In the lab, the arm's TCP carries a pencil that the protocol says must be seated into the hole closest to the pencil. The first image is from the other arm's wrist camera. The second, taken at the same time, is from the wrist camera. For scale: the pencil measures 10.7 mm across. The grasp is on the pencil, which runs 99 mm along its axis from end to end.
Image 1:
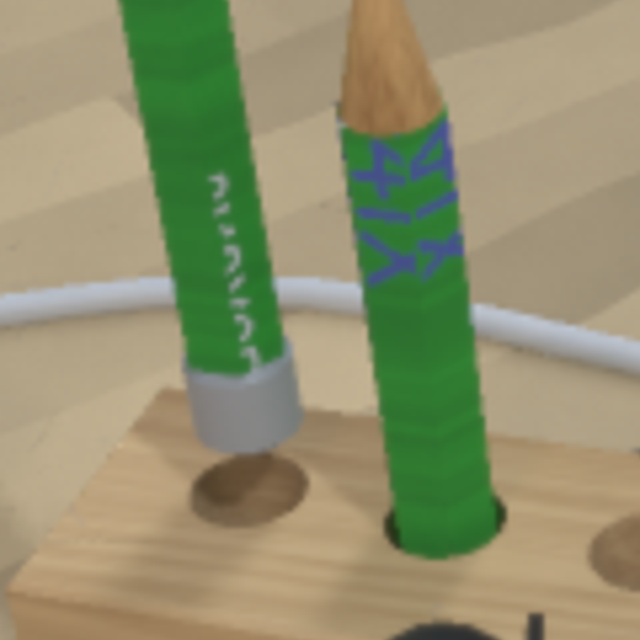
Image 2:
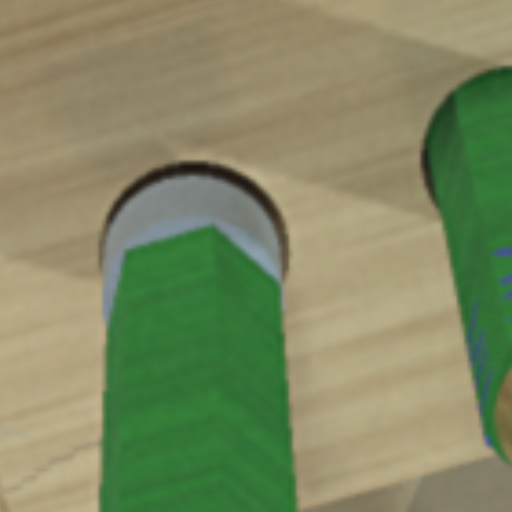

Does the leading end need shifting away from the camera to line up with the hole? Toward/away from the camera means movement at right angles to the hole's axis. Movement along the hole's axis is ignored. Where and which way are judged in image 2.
yes

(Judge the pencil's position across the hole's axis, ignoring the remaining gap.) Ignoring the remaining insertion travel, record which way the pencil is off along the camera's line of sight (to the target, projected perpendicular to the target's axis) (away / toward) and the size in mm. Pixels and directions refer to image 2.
Toward, 2 mm
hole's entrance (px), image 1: (248, 490)
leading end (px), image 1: (250, 429)
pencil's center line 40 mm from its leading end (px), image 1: (186, 71)
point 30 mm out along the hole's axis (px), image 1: (201, 234)
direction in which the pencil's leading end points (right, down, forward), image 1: [0.06, 0.82, 0.56]
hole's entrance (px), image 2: (194, 252)
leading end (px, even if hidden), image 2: (191, 255)
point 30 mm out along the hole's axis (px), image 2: (197, 420)
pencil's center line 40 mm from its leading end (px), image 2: (196, 495)
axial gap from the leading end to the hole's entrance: 0.6 cm
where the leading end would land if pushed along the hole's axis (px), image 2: (191, 224)
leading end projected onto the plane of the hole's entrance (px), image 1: (259, 479)
